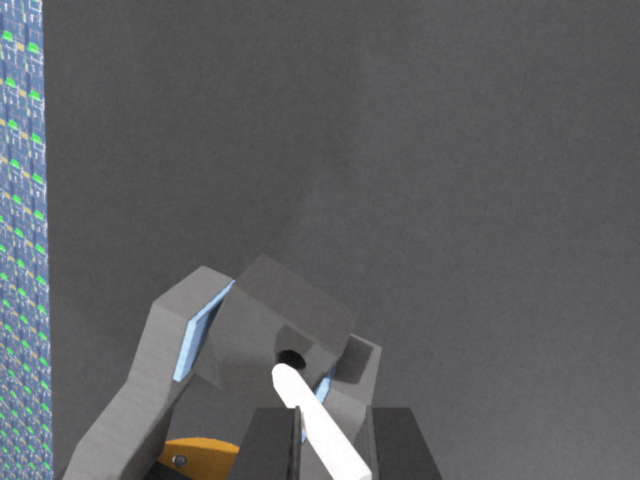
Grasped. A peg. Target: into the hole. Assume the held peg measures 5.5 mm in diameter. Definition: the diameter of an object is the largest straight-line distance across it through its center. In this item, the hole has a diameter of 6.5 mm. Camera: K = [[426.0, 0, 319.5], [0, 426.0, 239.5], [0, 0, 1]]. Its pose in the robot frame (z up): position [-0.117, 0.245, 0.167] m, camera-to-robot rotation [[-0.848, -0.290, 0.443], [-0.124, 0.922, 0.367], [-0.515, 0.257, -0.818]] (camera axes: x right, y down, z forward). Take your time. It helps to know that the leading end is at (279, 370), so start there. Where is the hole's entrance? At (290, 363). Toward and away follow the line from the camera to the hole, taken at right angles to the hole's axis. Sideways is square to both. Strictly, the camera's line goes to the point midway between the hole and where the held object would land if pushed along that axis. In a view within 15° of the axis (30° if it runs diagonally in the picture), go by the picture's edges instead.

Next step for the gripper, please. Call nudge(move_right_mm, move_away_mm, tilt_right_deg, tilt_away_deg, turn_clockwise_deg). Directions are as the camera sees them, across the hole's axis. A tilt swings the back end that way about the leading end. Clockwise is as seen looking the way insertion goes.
nudge(1.4, -1.8, -41, 24, 0)
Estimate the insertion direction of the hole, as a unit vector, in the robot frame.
[0.25, -0.08, -0.96]
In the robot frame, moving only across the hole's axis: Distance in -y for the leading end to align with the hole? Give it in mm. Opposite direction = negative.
1.3
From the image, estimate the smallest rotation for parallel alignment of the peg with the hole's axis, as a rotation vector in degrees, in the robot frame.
[-4, 46, -5]
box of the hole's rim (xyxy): [276, 351, 305, 375]
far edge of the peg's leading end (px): (277, 376)
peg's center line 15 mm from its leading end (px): (313, 418)
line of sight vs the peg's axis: 46 degrees
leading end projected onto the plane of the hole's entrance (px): (282, 365)
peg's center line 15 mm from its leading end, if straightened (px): (249, 424)
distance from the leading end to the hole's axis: 2.3 mm
